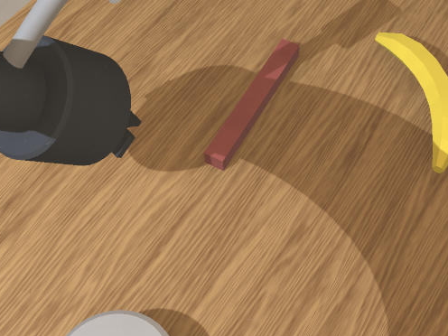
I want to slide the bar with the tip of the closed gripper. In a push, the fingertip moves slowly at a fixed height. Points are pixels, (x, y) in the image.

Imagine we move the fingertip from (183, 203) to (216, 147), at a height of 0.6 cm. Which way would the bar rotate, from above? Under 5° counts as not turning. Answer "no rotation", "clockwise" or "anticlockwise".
no rotation
